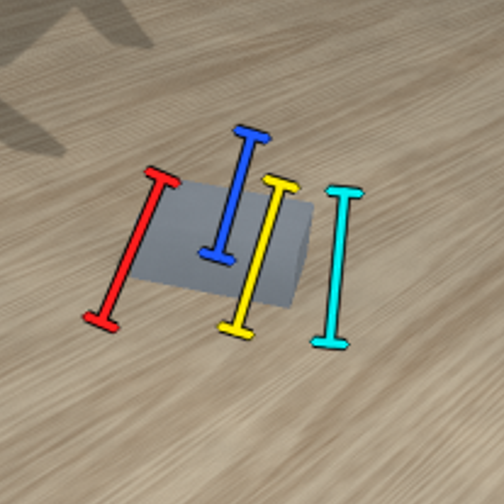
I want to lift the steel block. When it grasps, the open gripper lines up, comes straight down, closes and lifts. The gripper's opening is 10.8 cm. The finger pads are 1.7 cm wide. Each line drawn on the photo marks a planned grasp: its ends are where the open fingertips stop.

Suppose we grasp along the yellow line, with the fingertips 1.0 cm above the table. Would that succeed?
Yes
